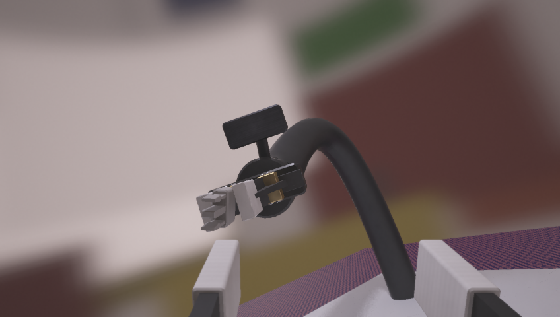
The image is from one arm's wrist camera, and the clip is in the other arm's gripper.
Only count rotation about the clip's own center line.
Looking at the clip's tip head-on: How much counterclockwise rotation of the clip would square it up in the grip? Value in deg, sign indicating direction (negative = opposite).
+20
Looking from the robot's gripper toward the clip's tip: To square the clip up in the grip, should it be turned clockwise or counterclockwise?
Clockwise
